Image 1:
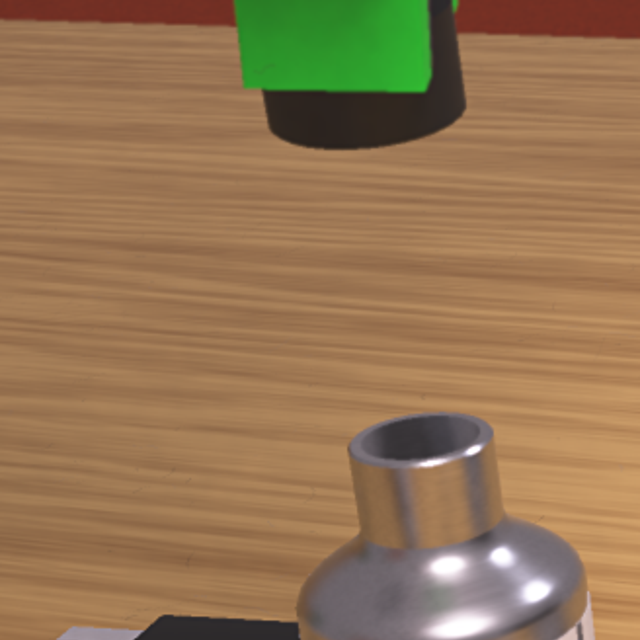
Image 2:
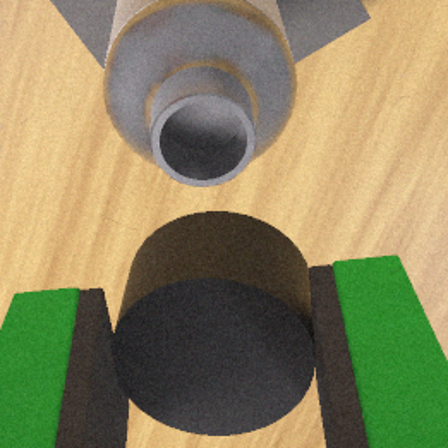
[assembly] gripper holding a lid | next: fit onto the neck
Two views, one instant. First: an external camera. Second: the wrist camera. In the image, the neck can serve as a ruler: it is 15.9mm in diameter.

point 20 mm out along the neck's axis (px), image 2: (207, 215)

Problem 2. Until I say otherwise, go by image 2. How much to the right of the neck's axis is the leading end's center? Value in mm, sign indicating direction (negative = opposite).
1

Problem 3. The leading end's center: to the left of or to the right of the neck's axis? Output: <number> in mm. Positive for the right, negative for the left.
1
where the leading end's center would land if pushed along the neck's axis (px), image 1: (415, 434)
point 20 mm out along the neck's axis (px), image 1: (395, 264)
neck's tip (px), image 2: (203, 141)
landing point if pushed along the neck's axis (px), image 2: (210, 136)
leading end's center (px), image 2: (220, 286)

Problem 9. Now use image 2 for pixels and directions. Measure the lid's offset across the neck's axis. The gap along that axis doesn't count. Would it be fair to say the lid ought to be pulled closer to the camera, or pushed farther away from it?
pushed

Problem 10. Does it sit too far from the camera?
No.
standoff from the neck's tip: 36 mm

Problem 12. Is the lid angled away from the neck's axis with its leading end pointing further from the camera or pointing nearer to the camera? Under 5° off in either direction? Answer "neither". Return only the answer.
neither
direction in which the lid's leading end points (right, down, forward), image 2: [0.04, -0.44, 0.90]
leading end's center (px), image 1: (368, 116)
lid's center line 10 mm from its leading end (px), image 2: (214, 348)
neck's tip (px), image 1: (420, 437)

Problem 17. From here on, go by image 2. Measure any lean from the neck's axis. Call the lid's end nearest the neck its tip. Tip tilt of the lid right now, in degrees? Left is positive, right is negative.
-6.1°

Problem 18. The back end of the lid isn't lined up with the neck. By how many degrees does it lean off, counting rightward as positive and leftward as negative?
-6.1°

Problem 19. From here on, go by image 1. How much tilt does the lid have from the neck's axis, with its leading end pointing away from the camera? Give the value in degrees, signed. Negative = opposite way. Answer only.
6.1
